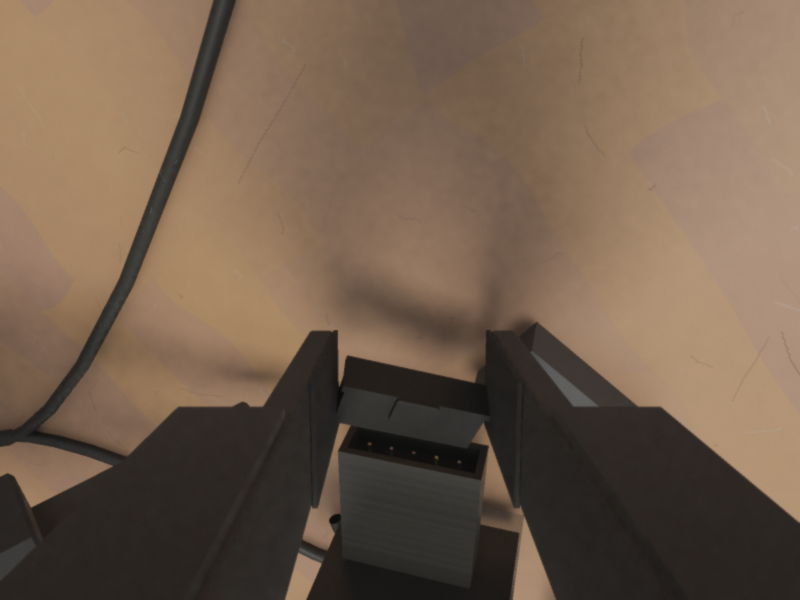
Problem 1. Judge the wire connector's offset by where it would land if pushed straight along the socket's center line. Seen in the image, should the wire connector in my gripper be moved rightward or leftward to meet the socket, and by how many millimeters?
Rightward, 3 mm
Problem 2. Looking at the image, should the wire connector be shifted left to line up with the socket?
No
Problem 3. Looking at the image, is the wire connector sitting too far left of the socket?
Yes
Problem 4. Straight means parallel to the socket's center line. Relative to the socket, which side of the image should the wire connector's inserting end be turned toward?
Right
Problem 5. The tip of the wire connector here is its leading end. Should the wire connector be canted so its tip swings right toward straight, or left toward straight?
Right
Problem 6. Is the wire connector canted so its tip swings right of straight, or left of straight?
Left
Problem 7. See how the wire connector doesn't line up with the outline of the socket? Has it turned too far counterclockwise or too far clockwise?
counterclockwise
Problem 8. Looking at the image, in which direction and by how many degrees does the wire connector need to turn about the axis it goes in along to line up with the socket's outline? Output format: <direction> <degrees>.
clockwise 15.1
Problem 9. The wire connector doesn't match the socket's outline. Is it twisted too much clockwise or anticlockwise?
anticlockwise
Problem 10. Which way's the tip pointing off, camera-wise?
Away from the camera.
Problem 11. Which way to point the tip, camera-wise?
Toward the camera.
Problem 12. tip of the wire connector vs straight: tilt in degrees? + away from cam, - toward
+12.9°
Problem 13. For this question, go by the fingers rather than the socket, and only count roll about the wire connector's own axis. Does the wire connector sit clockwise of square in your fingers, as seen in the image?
Yes
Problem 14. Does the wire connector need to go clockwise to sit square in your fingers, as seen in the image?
No
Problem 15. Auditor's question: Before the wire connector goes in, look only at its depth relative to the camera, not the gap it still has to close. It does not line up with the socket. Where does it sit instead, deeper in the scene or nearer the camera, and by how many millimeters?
Nearer the camera, 5 mm
